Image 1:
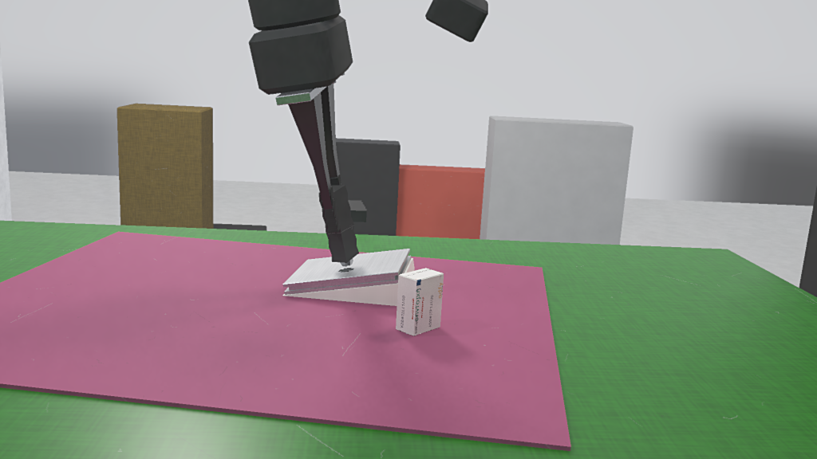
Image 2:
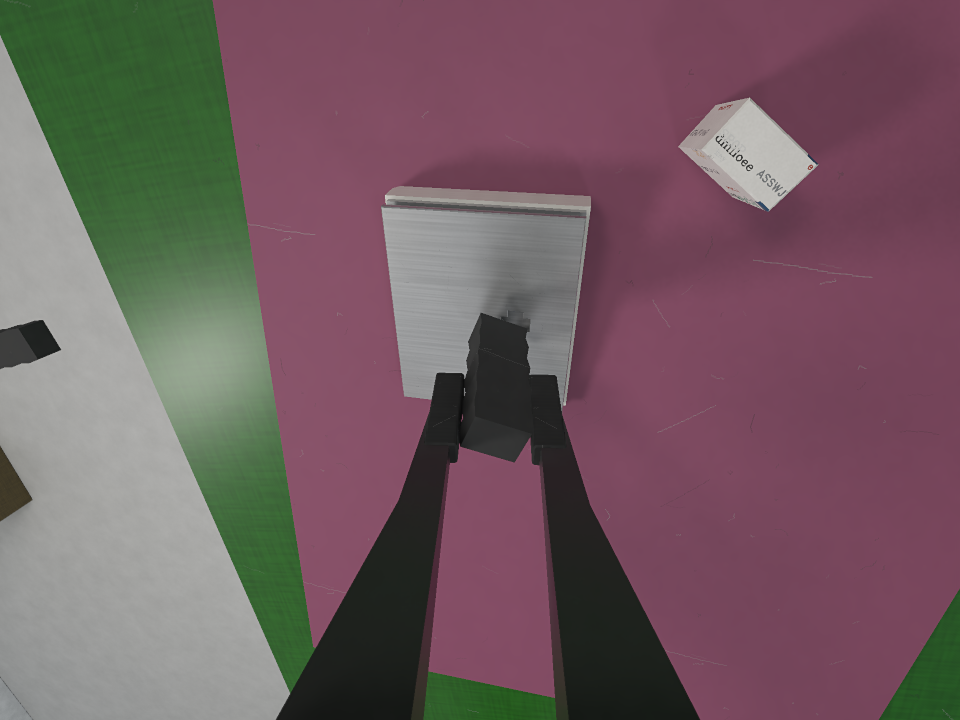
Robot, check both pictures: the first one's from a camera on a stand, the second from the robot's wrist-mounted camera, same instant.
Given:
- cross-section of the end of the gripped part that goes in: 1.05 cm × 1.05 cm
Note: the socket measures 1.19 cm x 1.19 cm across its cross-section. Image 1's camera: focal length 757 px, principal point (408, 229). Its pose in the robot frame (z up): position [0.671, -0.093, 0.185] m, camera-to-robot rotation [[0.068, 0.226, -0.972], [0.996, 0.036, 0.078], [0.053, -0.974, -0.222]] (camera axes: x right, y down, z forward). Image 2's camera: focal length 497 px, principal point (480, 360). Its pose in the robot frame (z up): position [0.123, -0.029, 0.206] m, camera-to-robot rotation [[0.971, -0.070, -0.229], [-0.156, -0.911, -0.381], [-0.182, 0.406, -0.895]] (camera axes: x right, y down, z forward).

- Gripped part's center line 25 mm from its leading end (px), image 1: (341, 235)
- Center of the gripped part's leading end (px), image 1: (347, 264)
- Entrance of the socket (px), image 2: (514, 324)
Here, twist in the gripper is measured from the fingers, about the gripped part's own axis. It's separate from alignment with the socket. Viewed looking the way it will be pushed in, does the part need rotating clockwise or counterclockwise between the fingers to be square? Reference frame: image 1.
counterclockwise
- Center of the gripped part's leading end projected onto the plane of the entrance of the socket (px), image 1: (347, 267)
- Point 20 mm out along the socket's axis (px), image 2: (508, 352)
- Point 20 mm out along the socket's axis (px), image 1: (342, 245)
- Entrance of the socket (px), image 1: (346, 269)
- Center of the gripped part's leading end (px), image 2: (497, 326)
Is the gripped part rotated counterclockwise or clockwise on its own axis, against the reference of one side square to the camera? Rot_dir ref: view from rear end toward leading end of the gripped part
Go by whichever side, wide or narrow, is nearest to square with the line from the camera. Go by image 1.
Clockwise
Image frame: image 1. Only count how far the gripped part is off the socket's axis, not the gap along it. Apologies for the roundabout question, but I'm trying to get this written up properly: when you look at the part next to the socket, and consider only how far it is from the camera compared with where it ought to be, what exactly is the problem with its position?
It's too far from the camera
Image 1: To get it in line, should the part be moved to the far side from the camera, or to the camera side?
To the camera side, 6.6 mm.
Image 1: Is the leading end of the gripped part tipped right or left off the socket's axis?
Right
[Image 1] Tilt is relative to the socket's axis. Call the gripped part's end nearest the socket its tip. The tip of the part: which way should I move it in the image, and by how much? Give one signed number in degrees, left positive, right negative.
2°
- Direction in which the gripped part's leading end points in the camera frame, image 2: [0.04, -0.58, 0.81]
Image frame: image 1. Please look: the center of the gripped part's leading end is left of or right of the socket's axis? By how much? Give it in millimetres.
Right, 1.4 mm
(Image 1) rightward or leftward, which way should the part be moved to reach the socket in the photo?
leftward
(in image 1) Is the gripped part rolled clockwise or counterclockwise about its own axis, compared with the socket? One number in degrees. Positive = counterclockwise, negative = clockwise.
-21
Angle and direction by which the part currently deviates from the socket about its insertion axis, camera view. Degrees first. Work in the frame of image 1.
21° clockwise
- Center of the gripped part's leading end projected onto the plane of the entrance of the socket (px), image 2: (498, 323)
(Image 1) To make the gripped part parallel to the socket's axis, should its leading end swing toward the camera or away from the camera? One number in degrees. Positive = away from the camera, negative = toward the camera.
-8
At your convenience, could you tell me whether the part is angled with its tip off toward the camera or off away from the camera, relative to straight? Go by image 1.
Away
